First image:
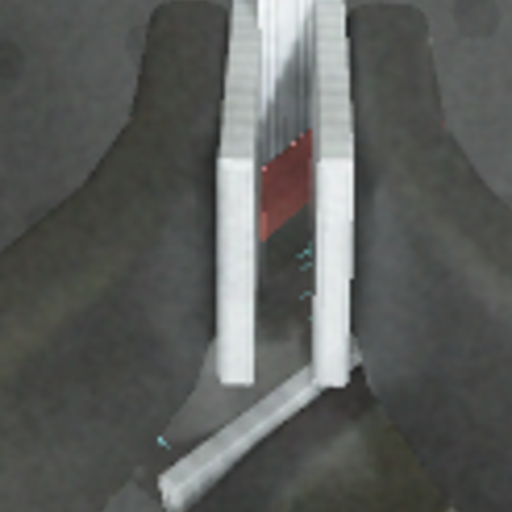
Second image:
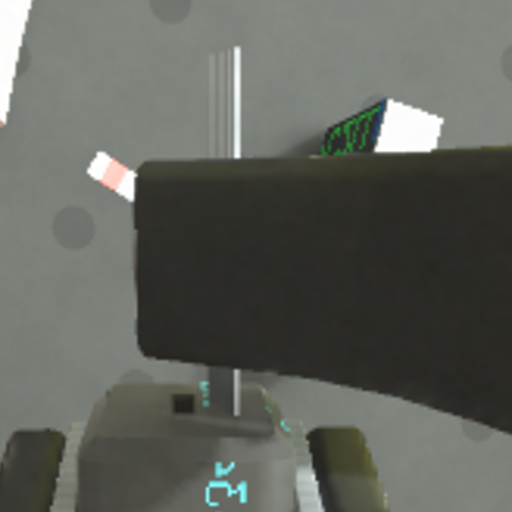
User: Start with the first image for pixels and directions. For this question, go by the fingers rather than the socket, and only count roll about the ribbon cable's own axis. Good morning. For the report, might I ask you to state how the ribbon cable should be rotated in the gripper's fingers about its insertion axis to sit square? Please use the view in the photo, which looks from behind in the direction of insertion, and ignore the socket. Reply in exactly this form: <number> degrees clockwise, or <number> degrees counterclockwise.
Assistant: 31 degrees counterclockwise

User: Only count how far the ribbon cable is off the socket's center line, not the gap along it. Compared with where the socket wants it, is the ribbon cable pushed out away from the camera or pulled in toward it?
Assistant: Pulled in

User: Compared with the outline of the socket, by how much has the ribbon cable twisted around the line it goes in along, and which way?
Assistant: Anticlockwise, 17°.

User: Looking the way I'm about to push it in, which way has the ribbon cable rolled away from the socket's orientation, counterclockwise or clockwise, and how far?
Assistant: Counterclockwise, 17°.

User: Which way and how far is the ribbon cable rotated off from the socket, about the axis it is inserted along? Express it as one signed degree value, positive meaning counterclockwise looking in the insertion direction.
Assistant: +17°
